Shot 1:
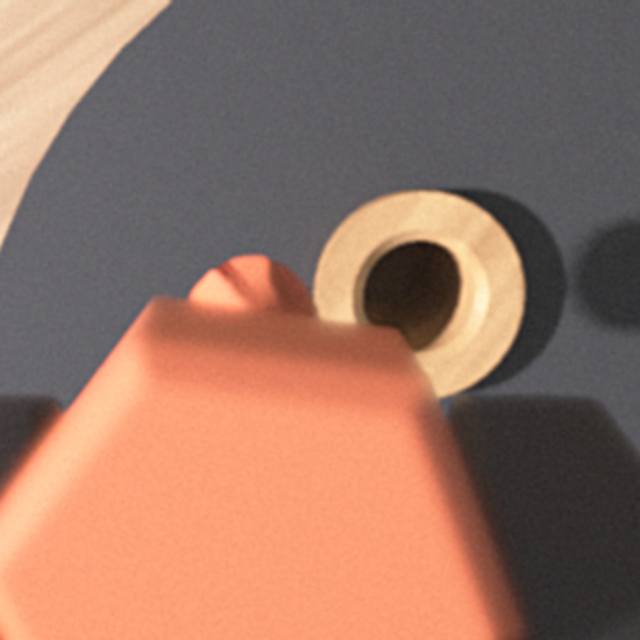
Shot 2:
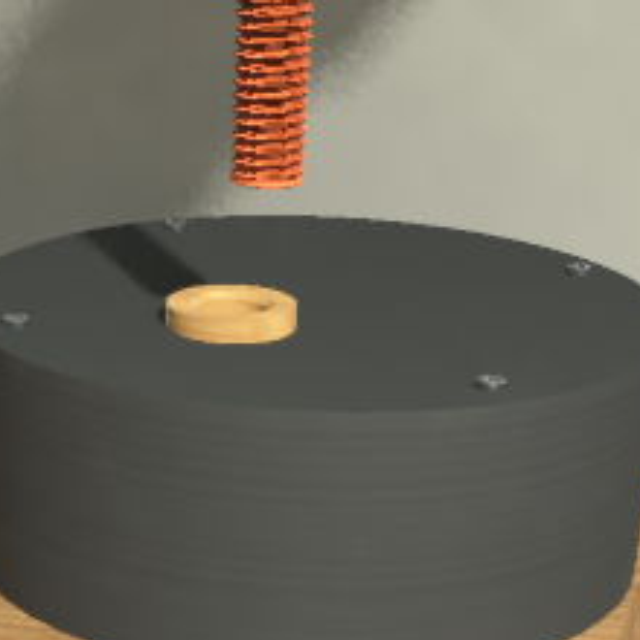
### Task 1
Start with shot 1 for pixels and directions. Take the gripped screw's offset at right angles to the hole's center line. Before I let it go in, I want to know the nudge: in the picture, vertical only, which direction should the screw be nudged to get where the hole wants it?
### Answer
Down
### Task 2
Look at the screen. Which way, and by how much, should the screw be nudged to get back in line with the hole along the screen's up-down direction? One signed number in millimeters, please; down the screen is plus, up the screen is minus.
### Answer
+1 mm
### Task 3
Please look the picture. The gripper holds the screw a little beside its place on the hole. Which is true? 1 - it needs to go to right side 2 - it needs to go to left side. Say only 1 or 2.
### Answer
1
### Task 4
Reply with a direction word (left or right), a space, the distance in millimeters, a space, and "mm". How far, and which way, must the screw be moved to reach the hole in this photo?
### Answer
right 18 mm
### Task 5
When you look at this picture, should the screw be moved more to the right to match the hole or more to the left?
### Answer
right
